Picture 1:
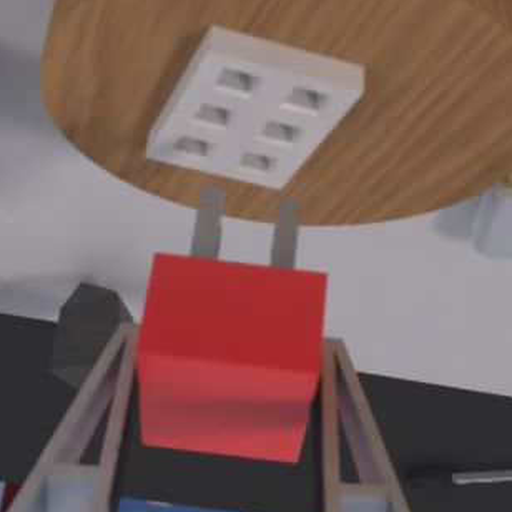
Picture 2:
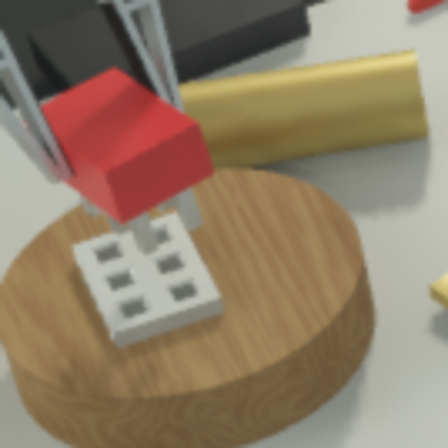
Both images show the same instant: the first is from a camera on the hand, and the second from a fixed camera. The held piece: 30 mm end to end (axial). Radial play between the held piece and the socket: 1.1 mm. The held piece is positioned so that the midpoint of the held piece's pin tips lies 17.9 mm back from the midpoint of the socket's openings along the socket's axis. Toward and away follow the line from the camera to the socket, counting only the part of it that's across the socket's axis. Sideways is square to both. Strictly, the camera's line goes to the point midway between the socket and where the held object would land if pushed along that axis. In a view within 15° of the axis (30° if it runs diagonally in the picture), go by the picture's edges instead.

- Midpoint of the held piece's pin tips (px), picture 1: [247, 233]
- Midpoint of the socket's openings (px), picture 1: [247, 126]
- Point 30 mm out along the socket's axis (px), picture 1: [229, 294]
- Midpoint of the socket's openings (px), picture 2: [145, 271]
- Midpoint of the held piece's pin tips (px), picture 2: [144, 217]
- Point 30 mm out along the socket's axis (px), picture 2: [118, 175]
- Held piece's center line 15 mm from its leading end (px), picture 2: [126, 168]
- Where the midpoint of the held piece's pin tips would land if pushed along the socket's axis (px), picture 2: [160, 274]
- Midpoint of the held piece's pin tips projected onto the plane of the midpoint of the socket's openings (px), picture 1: [257, 138]

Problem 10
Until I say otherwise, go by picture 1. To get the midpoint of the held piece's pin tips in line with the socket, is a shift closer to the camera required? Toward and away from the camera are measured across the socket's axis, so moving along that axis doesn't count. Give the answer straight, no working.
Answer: Yes

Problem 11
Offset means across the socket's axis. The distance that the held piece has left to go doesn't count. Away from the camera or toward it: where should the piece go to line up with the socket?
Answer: Toward it

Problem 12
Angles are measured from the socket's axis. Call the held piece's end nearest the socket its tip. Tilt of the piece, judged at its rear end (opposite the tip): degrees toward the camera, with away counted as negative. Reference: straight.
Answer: 3°

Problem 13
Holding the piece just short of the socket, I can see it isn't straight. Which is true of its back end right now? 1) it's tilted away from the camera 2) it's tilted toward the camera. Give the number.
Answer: 2

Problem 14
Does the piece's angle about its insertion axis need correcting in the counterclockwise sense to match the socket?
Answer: No.

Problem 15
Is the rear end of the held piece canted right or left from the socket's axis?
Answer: Left

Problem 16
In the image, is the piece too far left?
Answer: No

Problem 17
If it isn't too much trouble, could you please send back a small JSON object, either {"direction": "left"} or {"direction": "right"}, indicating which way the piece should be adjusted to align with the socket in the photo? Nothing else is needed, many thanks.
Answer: {"direction": "left"}
